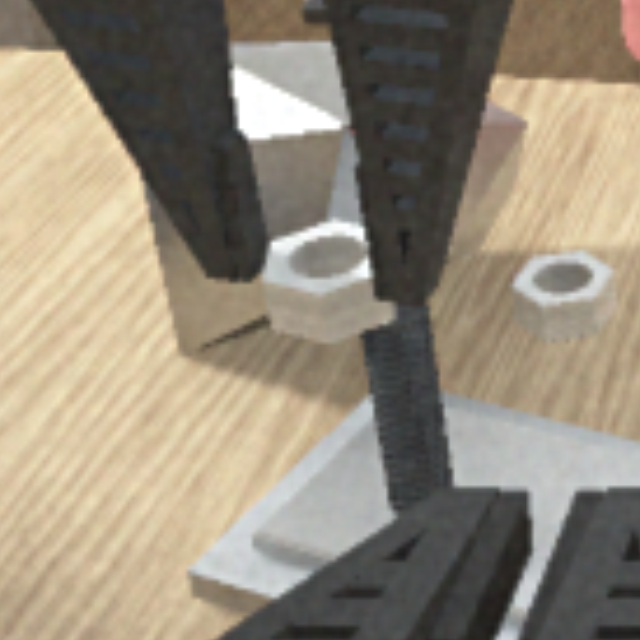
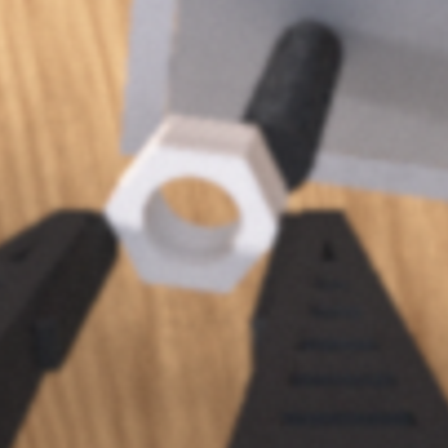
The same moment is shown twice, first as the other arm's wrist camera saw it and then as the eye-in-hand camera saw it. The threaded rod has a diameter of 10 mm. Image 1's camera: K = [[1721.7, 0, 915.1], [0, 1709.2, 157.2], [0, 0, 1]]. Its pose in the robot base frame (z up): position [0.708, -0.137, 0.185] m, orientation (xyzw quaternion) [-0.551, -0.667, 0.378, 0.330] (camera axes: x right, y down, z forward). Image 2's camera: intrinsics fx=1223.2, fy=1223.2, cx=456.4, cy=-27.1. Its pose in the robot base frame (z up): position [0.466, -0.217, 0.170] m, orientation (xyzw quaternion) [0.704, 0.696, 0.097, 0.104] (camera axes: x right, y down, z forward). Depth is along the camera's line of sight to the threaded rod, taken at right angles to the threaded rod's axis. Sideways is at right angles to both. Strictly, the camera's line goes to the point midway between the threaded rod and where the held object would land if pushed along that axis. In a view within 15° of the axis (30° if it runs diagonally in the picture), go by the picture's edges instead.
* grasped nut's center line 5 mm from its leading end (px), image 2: [199, 205]
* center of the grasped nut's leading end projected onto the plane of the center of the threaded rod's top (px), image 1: [337, 312]
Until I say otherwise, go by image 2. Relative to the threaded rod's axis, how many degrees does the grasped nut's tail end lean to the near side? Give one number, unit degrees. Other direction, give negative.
0
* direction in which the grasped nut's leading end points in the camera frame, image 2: [0.00, -0.29, 0.96]
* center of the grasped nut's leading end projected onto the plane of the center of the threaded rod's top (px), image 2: [209, 181]
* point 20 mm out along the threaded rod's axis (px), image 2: [238, 249]
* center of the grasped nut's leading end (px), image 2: [208, 184]
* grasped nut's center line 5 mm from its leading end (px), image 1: [331, 277]
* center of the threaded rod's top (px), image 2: [270, 160]
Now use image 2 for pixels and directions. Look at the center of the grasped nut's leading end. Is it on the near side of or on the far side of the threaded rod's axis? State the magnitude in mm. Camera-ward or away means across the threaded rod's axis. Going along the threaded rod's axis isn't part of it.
far side, 5.1 mm
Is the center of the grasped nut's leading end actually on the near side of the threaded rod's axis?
no
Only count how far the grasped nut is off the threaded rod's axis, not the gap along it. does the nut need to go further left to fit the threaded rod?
no
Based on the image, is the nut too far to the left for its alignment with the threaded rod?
Yes
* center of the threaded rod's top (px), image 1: [393, 308]
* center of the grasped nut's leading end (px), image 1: [336, 306]
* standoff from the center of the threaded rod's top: 1.0 mm
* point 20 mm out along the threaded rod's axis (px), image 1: [374, 186]
